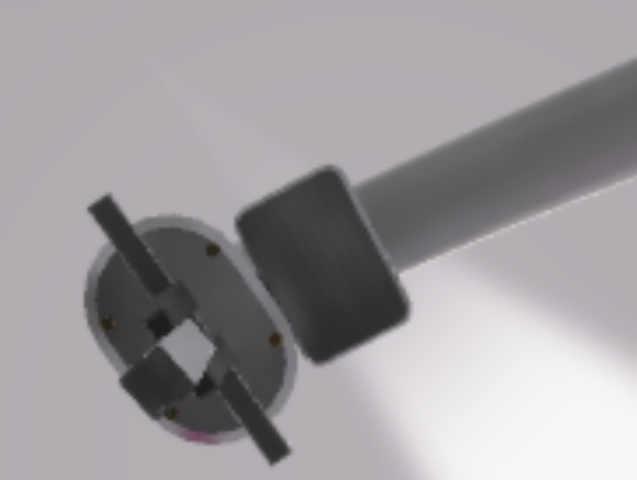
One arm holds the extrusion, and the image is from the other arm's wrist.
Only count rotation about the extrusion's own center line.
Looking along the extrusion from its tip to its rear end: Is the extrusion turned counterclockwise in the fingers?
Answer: yes
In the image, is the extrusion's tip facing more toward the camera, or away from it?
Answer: toward
